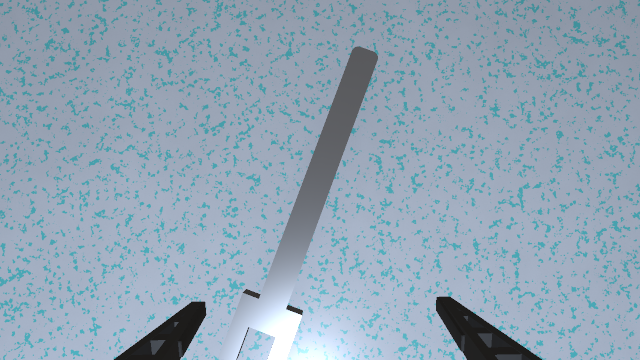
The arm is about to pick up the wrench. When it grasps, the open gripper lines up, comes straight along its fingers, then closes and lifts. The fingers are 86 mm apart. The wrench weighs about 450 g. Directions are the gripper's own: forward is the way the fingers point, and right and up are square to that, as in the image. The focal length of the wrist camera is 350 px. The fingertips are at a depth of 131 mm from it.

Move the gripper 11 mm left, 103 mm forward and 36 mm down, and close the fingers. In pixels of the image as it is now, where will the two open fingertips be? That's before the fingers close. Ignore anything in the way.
(241, 275) and (367, 272)

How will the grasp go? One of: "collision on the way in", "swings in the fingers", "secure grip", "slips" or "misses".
swings in the fingers

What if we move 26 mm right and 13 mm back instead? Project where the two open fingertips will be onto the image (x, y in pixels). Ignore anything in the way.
(270, 328) and (526, 322)
